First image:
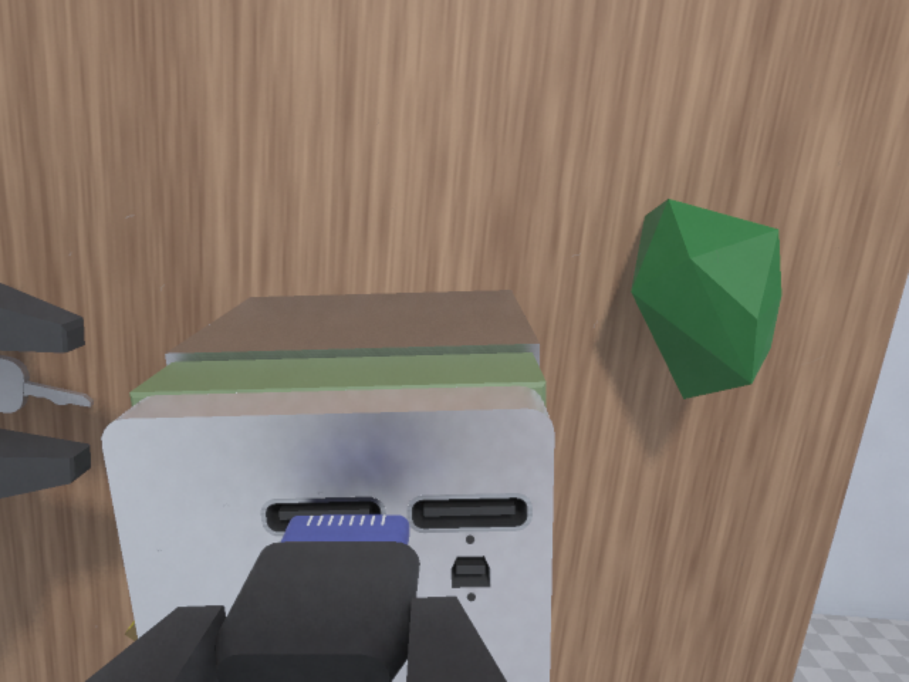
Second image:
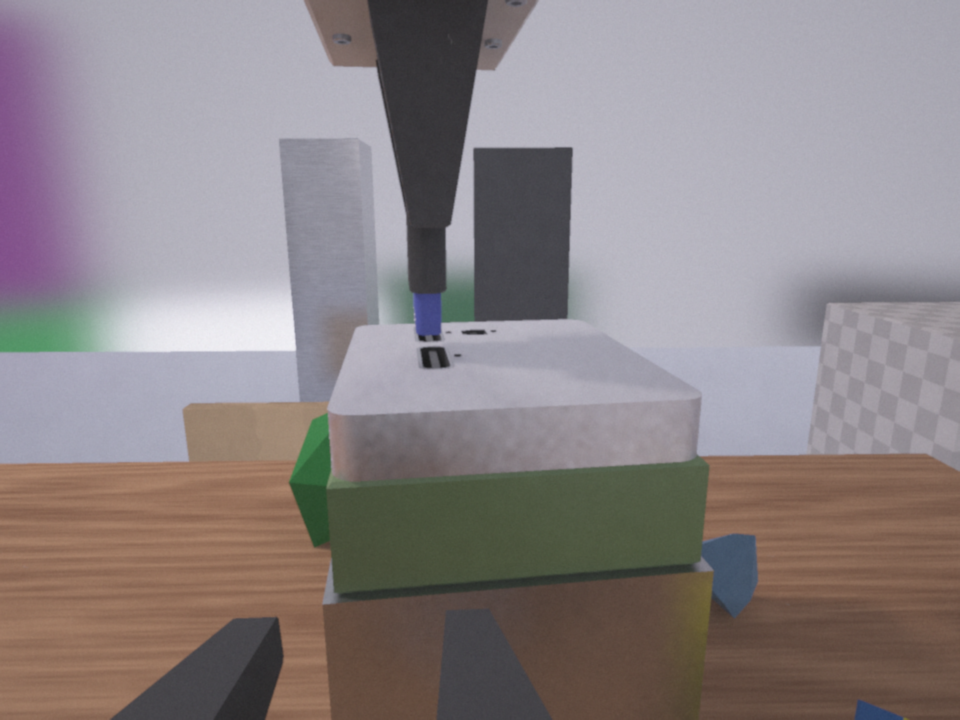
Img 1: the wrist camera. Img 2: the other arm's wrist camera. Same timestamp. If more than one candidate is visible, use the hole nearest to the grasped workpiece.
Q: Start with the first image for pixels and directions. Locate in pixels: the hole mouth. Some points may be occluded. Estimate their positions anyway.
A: x=323, y=516
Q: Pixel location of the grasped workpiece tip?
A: x=349, y=529
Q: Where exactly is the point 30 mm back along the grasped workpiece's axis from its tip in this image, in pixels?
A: x=316, y=635
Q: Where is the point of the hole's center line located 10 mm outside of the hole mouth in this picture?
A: x=314, y=543
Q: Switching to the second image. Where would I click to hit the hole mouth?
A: x=434, y=356
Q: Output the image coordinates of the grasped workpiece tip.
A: x=427, y=325
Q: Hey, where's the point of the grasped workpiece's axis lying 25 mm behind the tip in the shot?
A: x=425, y=233
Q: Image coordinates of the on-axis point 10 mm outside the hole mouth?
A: x=433, y=320
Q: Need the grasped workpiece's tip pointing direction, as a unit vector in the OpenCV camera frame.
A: [0.00, 0.96, 0.27]
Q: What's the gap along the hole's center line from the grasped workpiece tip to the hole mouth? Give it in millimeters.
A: 7 mm
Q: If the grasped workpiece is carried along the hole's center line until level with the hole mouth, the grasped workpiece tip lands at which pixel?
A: x=427, y=351
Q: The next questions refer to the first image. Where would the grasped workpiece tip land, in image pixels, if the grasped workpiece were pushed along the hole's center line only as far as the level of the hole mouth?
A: x=354, y=509
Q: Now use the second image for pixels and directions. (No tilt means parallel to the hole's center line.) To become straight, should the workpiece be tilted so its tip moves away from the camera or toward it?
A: It should be tilted so its tip moves toward the camera.
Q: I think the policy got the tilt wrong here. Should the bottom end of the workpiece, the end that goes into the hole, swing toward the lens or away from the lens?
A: toward
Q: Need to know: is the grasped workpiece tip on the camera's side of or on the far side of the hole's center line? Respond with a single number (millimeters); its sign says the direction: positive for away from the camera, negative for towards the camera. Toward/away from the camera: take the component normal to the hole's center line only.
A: +7
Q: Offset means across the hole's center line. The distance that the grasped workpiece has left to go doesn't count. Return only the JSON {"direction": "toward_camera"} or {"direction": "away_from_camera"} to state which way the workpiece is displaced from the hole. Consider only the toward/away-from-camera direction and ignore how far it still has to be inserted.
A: {"direction": "away_from_camera"}
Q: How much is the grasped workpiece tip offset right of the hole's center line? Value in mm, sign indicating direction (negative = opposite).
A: -2
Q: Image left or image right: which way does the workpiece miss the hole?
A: Image left
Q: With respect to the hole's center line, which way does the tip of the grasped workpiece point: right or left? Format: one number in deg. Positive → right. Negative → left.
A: 0
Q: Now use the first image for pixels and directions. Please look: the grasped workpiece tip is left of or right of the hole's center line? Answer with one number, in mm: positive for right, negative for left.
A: +6
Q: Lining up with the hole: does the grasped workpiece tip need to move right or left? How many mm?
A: left, 6 mm
